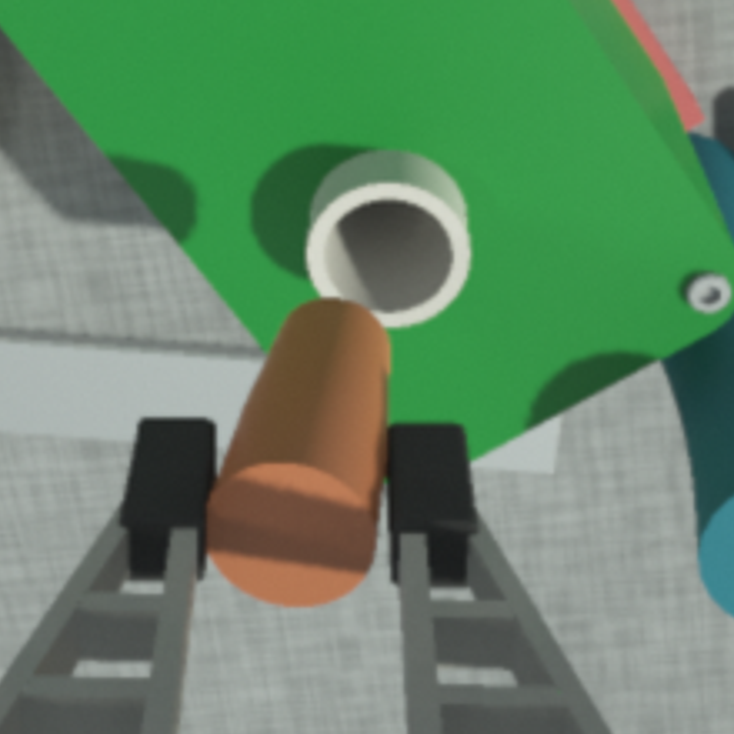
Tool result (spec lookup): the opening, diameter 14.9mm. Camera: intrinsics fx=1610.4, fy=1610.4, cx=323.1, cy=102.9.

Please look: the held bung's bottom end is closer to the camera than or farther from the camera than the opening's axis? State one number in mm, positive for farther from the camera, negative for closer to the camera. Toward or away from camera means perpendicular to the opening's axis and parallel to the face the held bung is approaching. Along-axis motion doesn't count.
1.0
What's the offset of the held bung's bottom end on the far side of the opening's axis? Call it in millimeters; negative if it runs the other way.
1.0
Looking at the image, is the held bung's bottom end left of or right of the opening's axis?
Left
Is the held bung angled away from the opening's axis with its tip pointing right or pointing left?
Right
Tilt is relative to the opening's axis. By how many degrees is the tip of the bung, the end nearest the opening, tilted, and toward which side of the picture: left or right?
5° to the right
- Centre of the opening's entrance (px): (388, 256)
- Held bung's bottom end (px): (333, 346)
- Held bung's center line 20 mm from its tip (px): (307, 458)
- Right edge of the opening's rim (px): (453, 258)
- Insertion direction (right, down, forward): [0.03, -0.39, 0.92]
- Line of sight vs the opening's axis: 28 degrees
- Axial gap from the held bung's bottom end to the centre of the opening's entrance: 18.0 mm
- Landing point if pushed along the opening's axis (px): (338, 263)
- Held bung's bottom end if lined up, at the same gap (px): (388, 339)
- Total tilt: 5 degrees
